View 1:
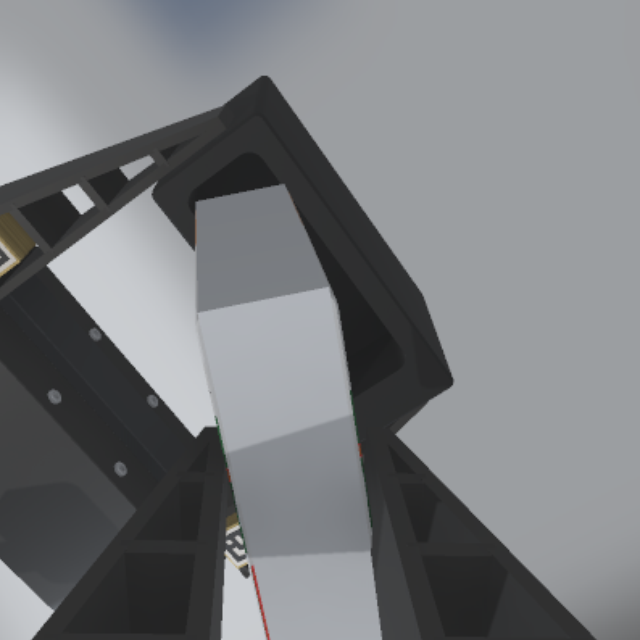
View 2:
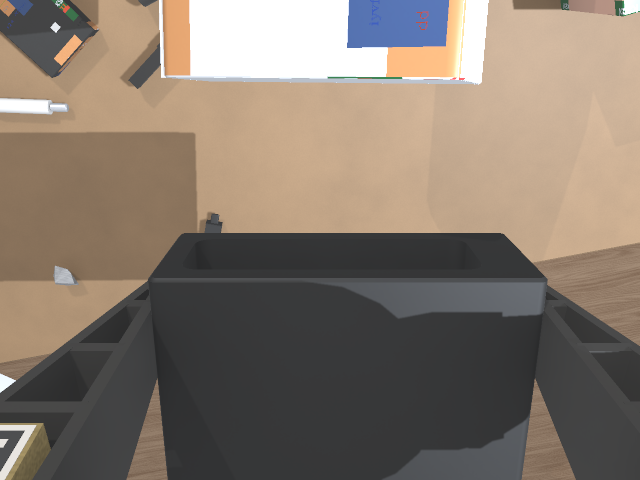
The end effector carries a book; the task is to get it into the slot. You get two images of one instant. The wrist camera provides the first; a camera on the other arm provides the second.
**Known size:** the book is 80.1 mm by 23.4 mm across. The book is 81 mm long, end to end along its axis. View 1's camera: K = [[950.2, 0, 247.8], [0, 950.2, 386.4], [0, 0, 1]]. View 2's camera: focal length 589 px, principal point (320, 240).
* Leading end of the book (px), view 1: (269, 346)
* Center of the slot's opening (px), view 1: (300, 283)
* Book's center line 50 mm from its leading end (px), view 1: (287, 433)
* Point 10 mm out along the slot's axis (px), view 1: (300, 294)
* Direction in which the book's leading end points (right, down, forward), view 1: [-0.05, -0.40, 0.92]
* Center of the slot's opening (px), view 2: (331, 253)
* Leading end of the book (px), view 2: (314, 80)
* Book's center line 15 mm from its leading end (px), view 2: (315, 17)
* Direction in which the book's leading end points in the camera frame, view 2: [-0.03, 0.97, 0.22]
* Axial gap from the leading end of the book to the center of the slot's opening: 48.7 mm
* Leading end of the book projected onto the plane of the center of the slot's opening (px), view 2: (314, 261)
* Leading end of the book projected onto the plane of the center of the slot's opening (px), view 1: (273, 283)

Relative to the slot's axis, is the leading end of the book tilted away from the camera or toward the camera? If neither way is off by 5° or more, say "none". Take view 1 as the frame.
none

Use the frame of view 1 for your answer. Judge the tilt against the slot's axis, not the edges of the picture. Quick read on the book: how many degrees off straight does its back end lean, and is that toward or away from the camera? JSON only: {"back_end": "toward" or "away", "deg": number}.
{"back_end": "toward", "deg": 2}

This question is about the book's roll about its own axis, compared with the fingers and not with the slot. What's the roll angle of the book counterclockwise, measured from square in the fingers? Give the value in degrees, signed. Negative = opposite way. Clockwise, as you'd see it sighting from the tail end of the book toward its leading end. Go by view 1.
11

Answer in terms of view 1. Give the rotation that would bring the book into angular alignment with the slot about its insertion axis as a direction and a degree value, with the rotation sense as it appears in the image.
anticlockwise 26 deg

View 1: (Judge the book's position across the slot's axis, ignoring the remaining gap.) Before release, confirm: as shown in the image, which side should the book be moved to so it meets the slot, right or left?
Right

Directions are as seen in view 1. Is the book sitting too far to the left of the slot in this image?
Yes

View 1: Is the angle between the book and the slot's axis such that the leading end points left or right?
Left

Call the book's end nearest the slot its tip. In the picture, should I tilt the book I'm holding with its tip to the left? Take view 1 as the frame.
No

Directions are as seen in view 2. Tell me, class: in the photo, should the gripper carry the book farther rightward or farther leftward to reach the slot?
It should carry it farther rightward.

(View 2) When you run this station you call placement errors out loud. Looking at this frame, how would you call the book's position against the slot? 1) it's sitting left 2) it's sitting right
1
